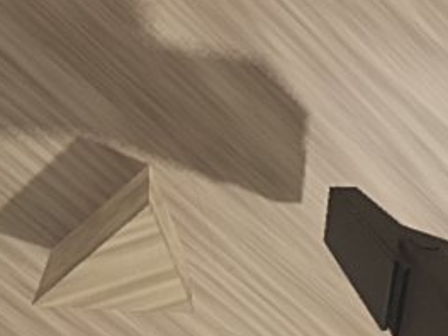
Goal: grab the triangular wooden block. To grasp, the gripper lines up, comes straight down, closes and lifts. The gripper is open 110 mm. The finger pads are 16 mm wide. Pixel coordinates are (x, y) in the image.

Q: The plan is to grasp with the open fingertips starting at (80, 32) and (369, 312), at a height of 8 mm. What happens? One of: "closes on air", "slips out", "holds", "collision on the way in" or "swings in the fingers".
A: closes on air
